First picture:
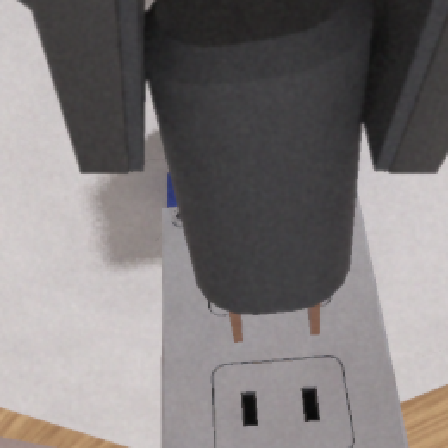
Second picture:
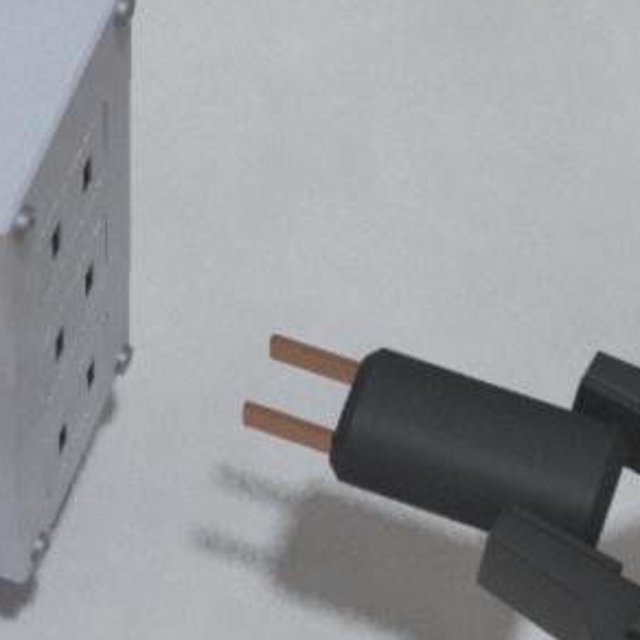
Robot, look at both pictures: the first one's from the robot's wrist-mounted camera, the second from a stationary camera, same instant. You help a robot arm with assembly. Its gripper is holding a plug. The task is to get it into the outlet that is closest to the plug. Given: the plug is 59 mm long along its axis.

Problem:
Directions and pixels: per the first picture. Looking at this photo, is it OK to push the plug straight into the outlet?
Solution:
Yes. It's lined up and straight, so push it straight in.
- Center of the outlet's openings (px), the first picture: (279, 406)
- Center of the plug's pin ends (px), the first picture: (275, 324)
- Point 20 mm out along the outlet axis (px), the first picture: (277, 358)
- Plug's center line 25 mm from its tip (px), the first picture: (267, 228)
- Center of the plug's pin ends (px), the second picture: (256, 378)
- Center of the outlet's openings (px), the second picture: (74, 312)
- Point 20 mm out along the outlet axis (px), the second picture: (189, 353)
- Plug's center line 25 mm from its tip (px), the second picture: (405, 428)
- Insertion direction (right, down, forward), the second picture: [-0.93, -0.32, 0.21]
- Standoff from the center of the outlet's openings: 0.0316 m
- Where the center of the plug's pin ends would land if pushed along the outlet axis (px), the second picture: (74, 312)
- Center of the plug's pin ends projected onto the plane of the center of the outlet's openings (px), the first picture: (279, 405)
